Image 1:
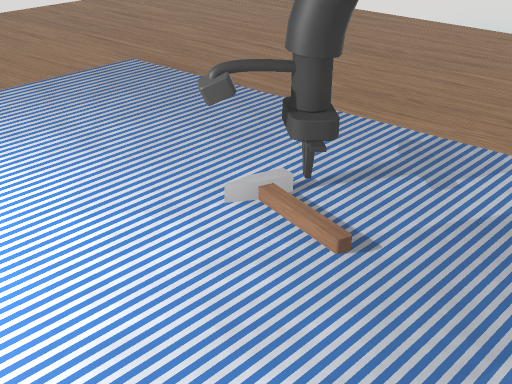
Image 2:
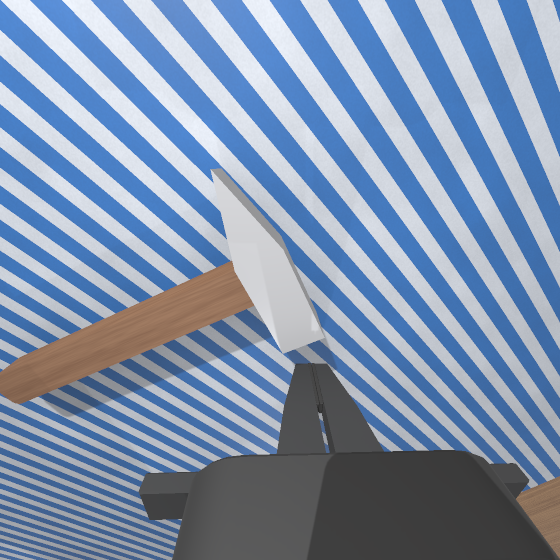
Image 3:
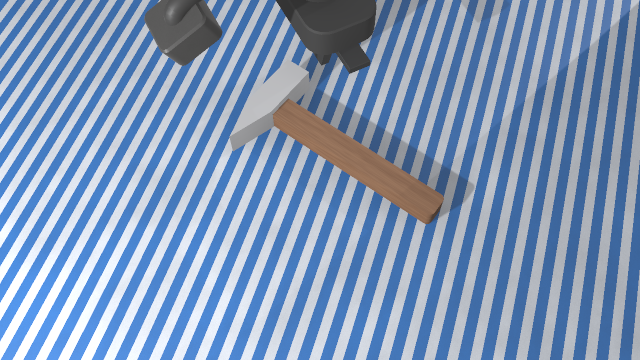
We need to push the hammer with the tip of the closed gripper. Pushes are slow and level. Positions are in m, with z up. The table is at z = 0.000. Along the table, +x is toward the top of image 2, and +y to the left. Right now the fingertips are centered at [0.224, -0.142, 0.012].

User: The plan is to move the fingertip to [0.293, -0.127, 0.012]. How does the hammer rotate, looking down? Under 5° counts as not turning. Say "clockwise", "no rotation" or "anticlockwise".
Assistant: anticlockwise

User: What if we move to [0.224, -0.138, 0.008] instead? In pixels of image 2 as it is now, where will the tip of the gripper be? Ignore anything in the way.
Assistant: [303, 362]

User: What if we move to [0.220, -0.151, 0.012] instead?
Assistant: [326, 372]
